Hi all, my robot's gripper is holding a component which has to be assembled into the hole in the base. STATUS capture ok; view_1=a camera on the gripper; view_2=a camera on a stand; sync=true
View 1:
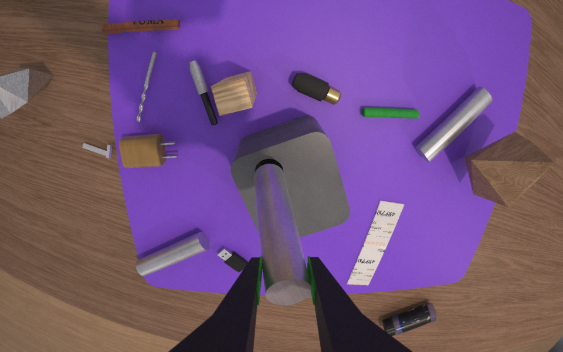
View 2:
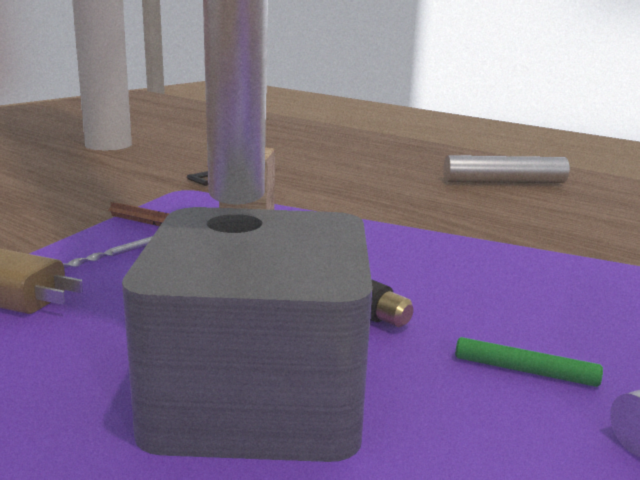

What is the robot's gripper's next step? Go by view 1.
Swing the component's tail end 5° left and 9° closer to the camera, pivoting on its leading end. Move the component 2 mm farther from the camera. Then push it straight in.
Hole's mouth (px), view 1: (269, 172)
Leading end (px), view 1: (269, 176)
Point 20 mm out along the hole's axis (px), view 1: (268, 183)
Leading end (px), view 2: (236, 191)
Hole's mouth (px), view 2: (234, 223)
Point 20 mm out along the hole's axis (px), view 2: (233, 172)
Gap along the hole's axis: 12 mm
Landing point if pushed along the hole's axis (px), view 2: (236, 221)
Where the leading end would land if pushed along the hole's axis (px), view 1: (269, 169)
